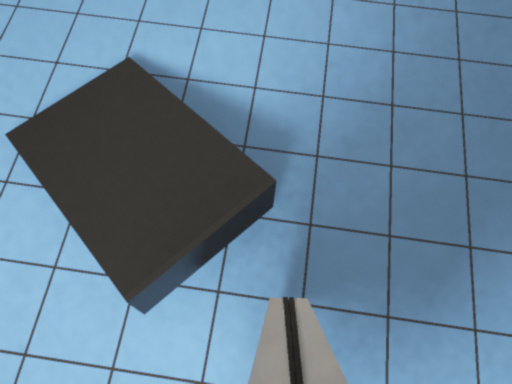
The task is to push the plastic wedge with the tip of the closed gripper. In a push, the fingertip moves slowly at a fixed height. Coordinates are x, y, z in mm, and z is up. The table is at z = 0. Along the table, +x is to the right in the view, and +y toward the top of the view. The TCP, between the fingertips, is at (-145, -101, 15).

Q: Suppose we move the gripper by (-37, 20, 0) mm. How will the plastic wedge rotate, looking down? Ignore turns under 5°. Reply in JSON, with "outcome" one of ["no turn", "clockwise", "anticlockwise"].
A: {"outcome": "clockwise"}

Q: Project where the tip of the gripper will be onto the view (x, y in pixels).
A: (160, 249)

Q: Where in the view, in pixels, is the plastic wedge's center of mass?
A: (150, 183)

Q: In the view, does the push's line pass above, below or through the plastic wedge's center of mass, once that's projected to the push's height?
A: Below it
